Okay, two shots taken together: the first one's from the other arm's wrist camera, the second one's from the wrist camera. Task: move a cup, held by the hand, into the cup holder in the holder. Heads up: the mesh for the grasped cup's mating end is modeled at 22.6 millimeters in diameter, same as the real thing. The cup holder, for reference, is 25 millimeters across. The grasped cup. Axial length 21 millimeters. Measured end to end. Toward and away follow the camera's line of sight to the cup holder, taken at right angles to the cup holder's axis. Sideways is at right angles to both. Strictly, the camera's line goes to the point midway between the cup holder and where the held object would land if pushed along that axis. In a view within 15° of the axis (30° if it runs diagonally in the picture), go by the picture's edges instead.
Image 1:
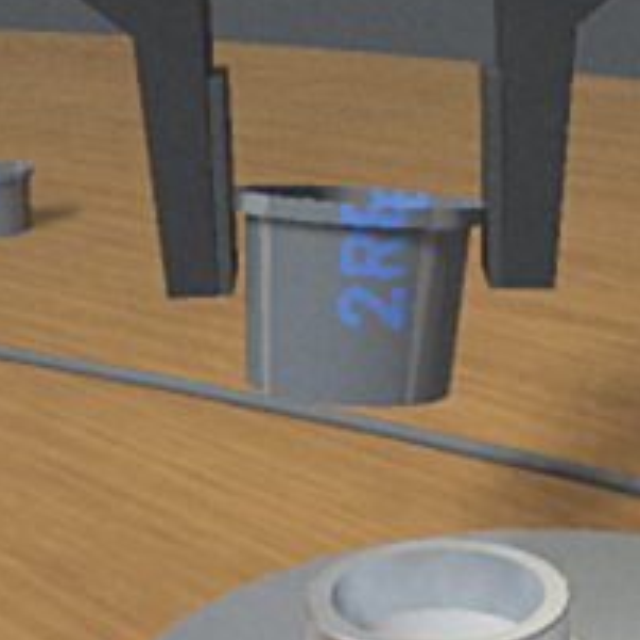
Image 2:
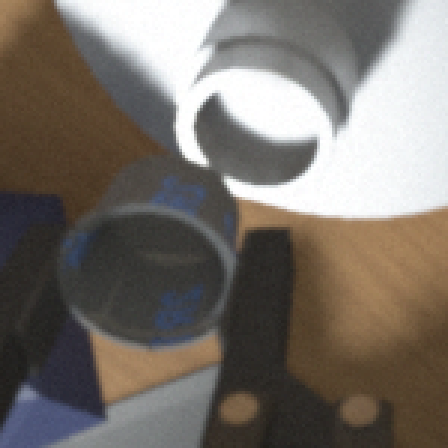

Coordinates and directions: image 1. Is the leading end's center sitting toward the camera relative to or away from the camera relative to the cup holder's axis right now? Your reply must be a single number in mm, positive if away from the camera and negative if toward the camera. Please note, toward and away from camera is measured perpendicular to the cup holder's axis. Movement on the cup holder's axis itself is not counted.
0.5
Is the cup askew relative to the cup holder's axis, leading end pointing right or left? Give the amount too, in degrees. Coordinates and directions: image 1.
6 deg left
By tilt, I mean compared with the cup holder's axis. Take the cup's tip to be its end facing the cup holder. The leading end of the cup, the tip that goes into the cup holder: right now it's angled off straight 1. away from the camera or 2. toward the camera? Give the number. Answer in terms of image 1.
2
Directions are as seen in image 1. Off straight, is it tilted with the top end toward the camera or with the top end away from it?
Top away
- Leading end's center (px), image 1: [347, 385]
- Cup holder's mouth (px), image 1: [438, 592]
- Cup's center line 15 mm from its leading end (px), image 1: [356, 249]
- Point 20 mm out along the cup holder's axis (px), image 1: [434, 428]
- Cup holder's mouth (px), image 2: [255, 137]
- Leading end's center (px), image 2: [173, 212]
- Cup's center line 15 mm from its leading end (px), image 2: [157, 260]
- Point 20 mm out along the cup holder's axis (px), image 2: [234, 199]
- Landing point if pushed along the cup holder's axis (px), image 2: [207, 133]
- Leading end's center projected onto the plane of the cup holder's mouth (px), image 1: [357, 592]
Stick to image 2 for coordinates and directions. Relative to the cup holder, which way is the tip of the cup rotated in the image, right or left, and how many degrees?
Left, 3 degrees
